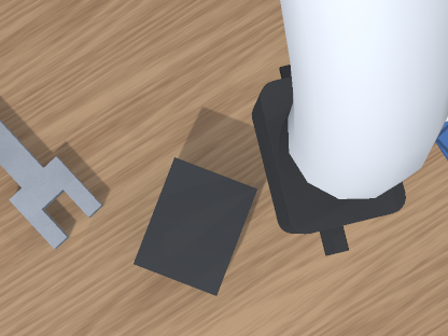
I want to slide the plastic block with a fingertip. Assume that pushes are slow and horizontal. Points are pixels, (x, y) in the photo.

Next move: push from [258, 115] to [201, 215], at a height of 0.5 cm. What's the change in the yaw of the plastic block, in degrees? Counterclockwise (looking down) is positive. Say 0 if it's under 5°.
0
